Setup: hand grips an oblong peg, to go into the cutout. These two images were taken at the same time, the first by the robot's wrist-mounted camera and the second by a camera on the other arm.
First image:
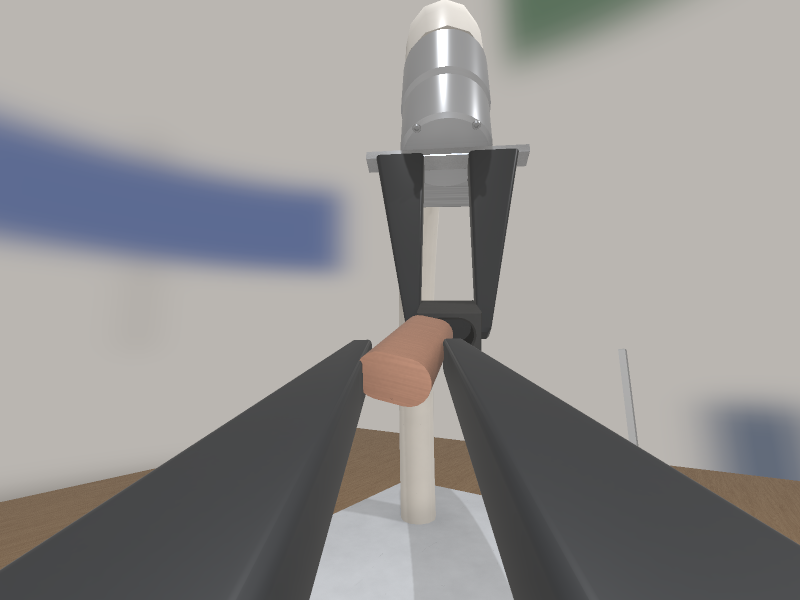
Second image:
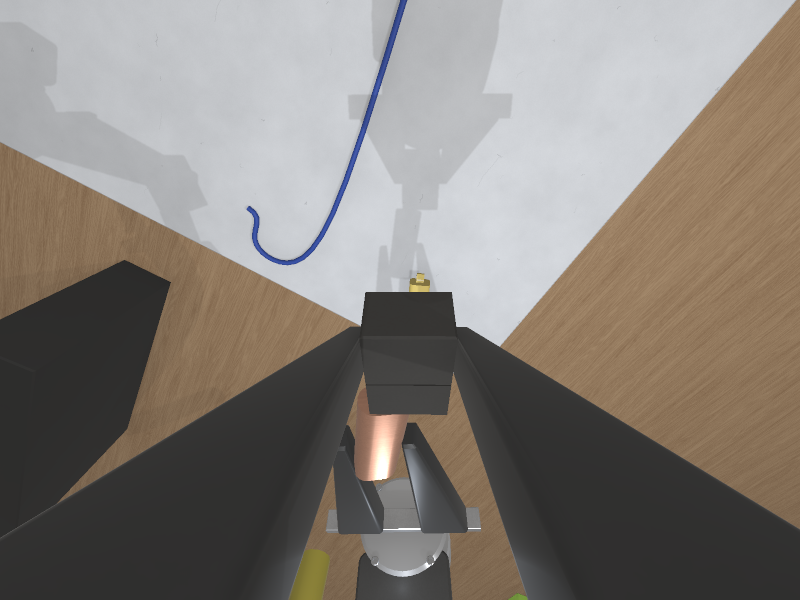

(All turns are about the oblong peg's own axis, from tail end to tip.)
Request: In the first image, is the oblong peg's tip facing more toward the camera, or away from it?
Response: Away
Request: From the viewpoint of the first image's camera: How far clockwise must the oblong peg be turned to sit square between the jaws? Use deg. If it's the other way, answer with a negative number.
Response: -11
